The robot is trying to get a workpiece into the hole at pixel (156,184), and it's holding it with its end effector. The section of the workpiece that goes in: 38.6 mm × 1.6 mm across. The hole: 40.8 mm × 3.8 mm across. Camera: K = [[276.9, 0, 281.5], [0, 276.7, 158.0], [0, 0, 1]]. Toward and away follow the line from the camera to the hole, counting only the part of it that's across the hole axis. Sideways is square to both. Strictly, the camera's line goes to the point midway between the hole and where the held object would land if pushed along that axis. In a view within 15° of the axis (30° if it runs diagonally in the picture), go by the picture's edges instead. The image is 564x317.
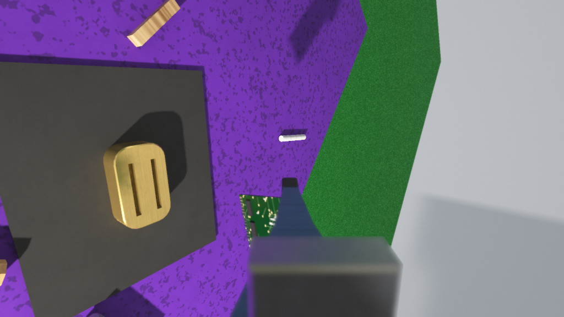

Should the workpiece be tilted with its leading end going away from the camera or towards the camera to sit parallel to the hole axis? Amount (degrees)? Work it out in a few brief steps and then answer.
If it were straight, the workpiece would be seen about 49° from end-on
It's seen about 28° from end-on
Its back end leans 49 - 28 = 21° towards the camera, so its leading end points away from the camera
=> Towards, 21°
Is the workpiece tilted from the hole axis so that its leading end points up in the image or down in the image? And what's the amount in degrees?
Down, 3°
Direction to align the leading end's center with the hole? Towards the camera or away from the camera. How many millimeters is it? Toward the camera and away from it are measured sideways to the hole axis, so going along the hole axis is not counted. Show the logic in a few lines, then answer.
Leading end at [245, 222], hole at [156, 184]
Gap along the axis ≈ 80.6 mm
Pushed straight in, it lands at [177, 196]
Its miss has a component of 24.3 px away from the camera
Scale that way ≈ 1.09 px/mm
Offset = 24.3 / 1.09 = 22.3 mm
=> Towards, 22.3 mm
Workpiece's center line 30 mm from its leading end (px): [268, 228]
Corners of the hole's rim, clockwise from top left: [150, 159], [155, 158], [161, 207], [157, 209]
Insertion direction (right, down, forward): [-0.79, -0.14, 0.60]
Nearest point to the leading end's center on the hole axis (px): [224, 209]
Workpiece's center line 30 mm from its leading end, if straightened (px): [280, 236]
